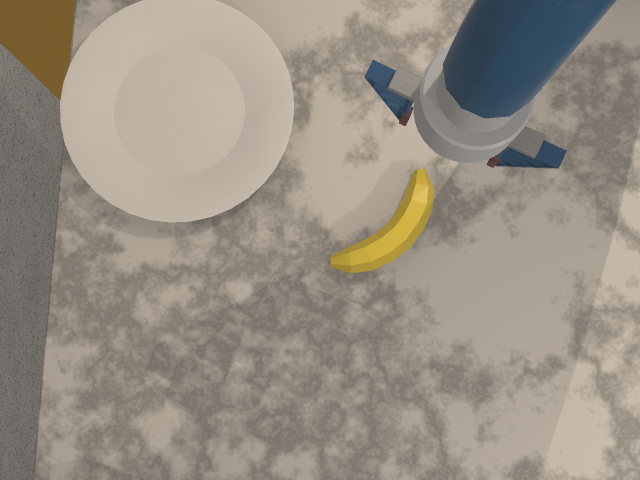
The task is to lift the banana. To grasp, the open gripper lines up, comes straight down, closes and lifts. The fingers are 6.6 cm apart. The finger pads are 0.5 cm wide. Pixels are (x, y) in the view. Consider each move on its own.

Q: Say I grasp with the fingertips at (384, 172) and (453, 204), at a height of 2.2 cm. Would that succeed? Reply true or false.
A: false

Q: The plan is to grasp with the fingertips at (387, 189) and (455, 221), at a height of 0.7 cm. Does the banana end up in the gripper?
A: Yes.

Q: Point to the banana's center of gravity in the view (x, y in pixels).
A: (393, 230)
